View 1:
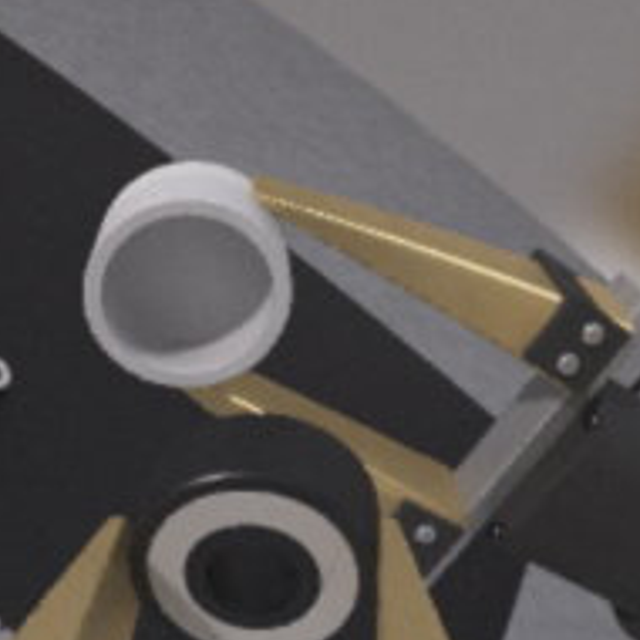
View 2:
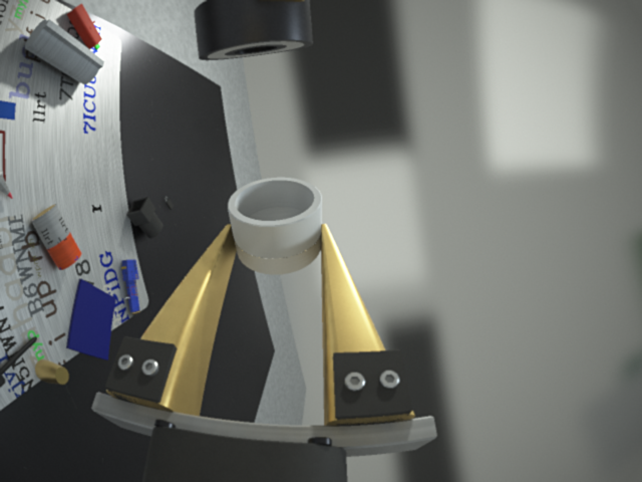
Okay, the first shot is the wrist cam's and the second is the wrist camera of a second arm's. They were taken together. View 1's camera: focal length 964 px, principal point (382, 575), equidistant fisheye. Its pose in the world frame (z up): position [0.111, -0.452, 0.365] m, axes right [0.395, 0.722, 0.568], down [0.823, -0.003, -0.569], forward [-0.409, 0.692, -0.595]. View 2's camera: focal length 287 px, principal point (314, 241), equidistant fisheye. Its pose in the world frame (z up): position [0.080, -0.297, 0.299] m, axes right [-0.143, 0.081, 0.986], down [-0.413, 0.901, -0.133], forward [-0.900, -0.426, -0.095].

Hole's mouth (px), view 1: (187, 296)
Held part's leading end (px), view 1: (263, 513)
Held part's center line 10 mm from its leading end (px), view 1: (255, 559)
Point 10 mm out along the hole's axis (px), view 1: (184, 319)
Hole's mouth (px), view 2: (274, 198)
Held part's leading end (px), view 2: (255, 50)
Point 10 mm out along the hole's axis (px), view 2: (272, 175)
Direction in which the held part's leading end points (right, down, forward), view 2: [0.07, 0.84, 0.53]
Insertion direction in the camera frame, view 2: [0.00, 0.77, 0.63]
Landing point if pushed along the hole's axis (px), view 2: (269, 218)
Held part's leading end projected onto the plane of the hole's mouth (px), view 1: (253, 331)
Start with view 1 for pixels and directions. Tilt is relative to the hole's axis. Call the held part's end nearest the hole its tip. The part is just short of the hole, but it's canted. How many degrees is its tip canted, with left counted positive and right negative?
-8°
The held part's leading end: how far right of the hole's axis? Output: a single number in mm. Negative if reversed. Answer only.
12
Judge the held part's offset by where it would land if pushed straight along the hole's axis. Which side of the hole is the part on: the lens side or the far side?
the far side
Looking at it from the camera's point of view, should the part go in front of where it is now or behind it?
front
